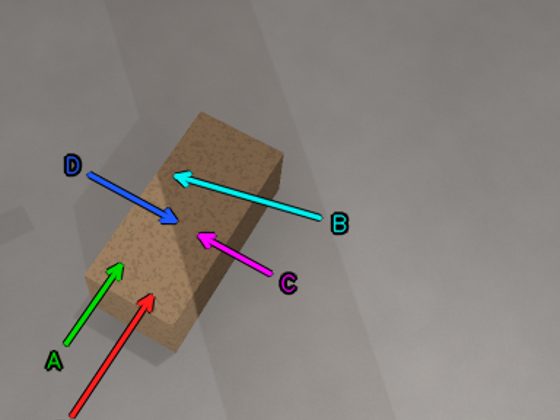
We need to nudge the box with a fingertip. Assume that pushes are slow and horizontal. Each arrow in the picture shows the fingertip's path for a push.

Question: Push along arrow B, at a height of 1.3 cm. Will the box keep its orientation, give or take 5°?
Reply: No.
